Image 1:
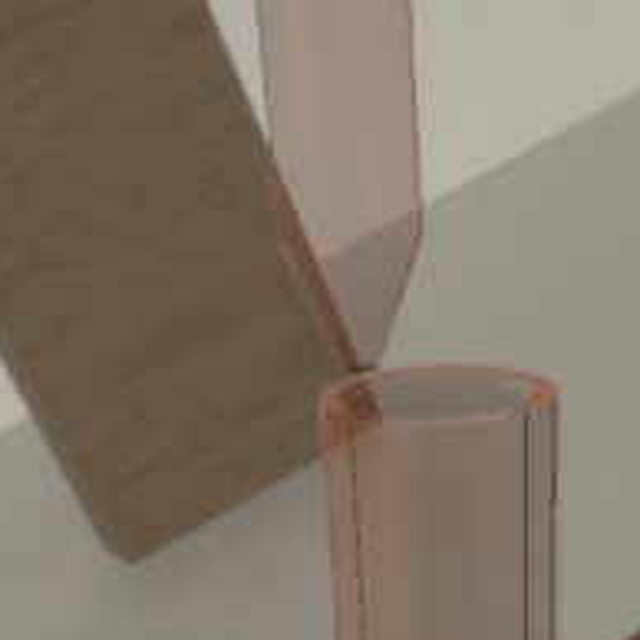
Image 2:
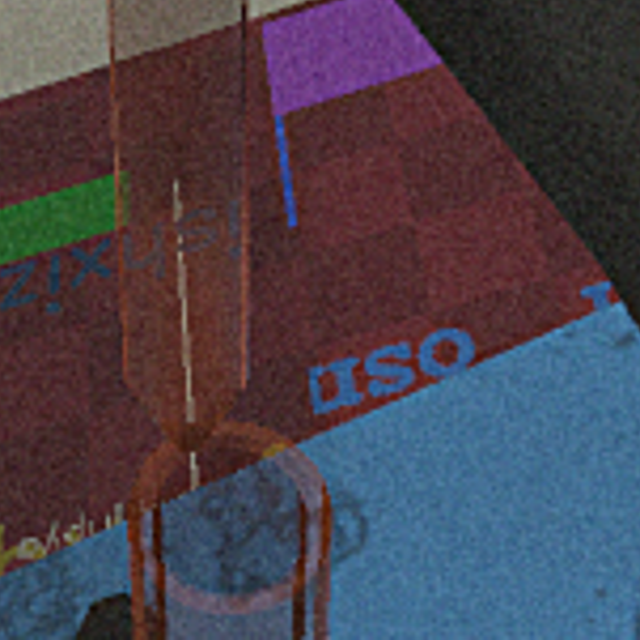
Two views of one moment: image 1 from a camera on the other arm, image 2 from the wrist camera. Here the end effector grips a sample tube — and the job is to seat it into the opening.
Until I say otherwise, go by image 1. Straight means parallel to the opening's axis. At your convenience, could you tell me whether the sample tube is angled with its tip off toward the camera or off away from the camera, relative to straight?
Toward

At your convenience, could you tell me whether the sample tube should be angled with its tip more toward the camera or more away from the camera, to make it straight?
Away

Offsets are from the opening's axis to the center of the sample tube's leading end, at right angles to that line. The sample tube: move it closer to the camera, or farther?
Closer

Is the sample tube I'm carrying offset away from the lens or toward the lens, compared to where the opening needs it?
It's offset away from the lens.

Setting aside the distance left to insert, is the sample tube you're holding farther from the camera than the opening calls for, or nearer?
Farther

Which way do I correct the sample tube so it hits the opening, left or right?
right
